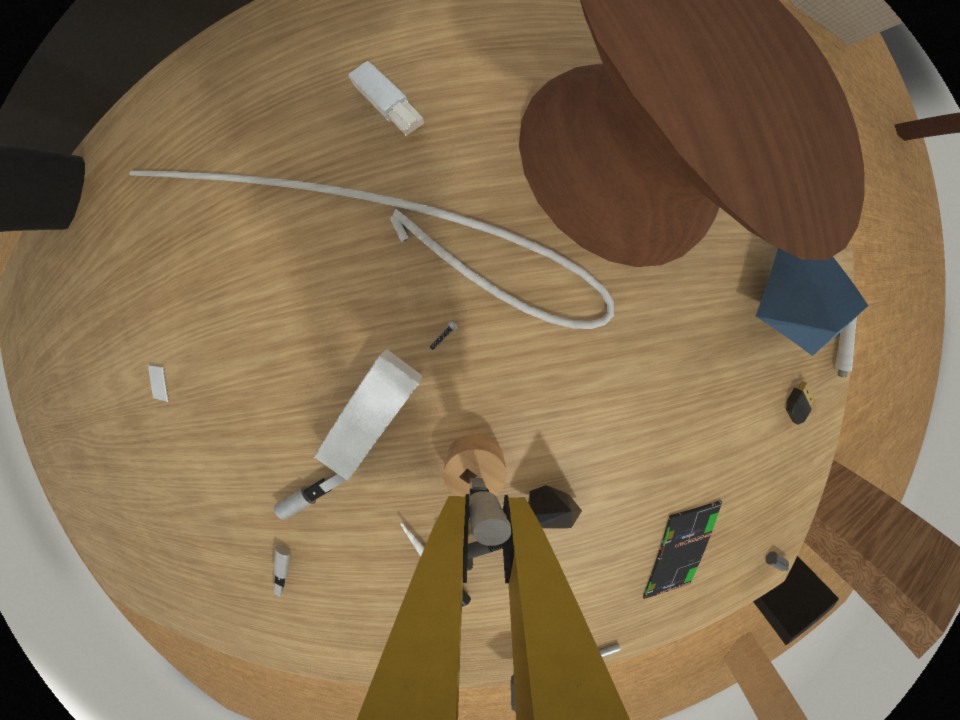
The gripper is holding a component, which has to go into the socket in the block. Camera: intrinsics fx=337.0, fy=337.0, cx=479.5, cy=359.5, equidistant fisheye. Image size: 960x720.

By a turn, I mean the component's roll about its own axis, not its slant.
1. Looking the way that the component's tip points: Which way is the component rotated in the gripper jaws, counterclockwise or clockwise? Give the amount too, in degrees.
counterclockwise, 1°
